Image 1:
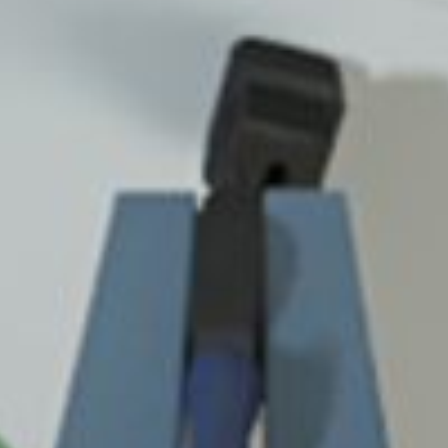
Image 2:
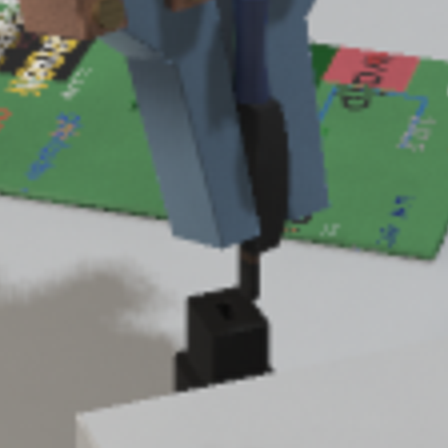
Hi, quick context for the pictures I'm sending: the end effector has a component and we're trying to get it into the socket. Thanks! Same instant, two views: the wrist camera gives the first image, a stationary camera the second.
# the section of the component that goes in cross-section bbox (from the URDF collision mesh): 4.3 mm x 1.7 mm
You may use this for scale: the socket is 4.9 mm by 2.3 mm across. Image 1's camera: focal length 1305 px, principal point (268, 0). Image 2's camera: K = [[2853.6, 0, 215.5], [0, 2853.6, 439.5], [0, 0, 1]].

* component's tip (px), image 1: (235, 188)
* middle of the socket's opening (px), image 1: (273, 182)
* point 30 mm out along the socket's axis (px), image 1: (274, 340)
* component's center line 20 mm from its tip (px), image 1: (229, 286)
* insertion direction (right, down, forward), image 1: [0.00, -0.28, 0.96]
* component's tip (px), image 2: (248, 294)
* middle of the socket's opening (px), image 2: (228, 310)
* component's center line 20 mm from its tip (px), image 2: (249, 182)
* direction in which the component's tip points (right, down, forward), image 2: [0.00, 0.81, 0.59]
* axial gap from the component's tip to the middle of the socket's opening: 1.5 mm
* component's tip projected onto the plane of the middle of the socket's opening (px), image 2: (248, 302)
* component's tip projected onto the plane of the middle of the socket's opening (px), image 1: (235, 182)
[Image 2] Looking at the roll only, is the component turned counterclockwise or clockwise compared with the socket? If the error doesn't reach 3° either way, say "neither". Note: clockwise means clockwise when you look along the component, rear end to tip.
counterclockwise
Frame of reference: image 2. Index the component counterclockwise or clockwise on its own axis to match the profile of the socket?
clockwise
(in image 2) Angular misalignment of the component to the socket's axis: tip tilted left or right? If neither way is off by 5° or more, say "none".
none
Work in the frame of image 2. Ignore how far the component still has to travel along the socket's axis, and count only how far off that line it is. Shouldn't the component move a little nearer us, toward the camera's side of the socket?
Yes
